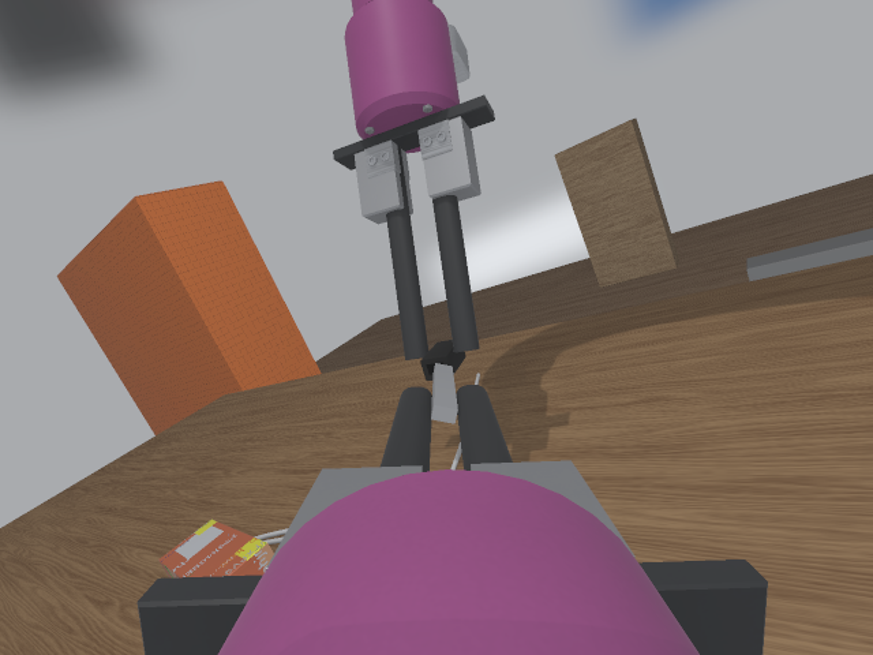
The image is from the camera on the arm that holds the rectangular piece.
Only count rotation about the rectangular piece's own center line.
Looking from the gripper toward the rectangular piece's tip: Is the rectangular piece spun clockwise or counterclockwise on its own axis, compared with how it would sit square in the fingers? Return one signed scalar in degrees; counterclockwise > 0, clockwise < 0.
-13
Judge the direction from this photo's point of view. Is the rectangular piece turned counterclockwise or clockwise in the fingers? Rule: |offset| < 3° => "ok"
Clockwise
